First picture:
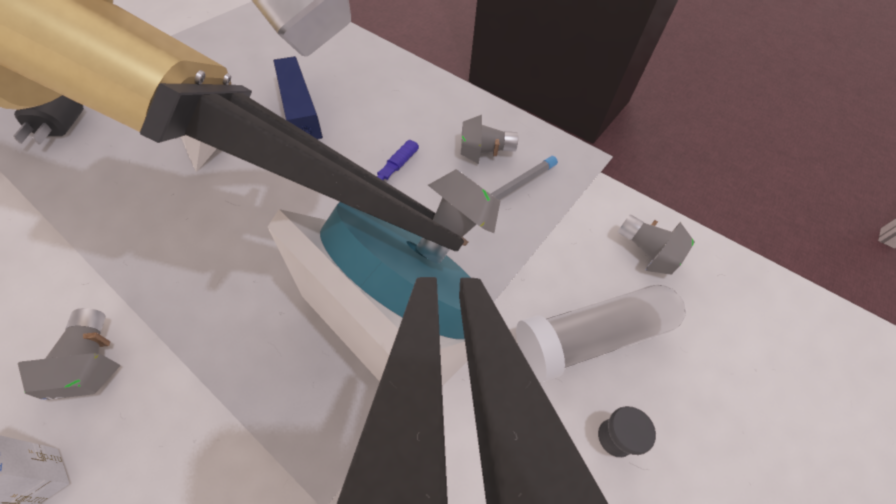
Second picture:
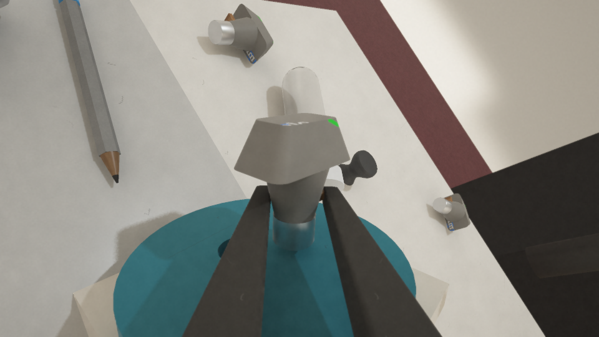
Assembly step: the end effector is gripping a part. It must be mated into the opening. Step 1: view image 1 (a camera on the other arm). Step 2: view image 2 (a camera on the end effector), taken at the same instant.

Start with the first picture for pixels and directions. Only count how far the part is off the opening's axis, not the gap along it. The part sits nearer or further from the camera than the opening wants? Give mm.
Nearer, 17.5 mm.

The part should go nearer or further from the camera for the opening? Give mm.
Further, 17.5 mm.
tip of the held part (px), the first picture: (427, 255)
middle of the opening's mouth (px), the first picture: (419, 250)
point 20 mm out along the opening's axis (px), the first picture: (440, 220)
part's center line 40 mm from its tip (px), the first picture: (475, 189)
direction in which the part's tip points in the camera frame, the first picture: [-0.58, 0.79, 0.18]
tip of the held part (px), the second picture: (293, 239)
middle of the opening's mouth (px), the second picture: (241, 248)
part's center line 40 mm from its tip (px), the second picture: (297, 126)
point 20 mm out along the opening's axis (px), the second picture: (240, 197)
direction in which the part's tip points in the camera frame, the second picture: [-0.04, 0.95, 0.31]
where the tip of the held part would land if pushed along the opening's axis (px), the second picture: (293, 250)
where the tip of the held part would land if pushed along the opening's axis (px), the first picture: (422, 262)
